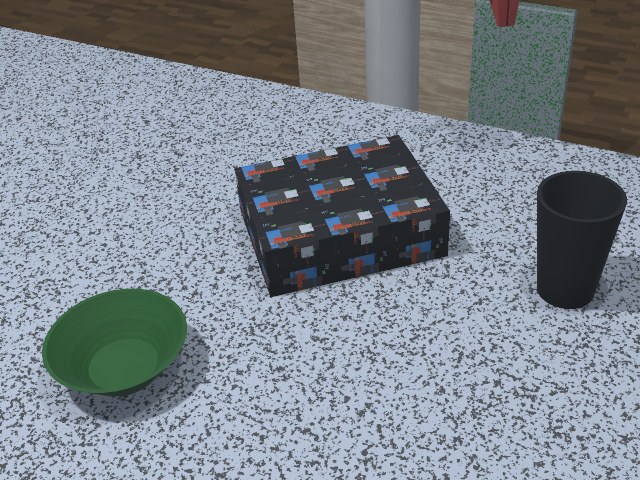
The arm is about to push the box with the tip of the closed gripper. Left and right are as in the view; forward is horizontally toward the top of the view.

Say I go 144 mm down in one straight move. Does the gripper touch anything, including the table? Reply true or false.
false
